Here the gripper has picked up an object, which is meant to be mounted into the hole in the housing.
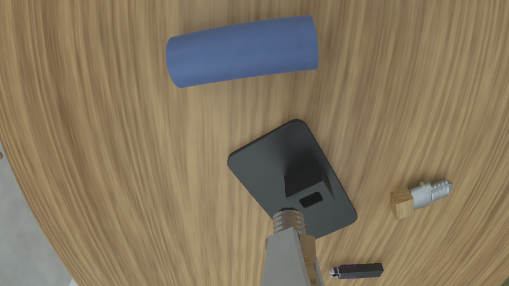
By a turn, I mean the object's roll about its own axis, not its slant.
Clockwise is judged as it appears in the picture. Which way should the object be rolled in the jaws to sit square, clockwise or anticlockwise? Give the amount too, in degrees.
30 degrees anticlockwise
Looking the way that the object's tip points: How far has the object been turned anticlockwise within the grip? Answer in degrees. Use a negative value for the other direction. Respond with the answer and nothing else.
-30
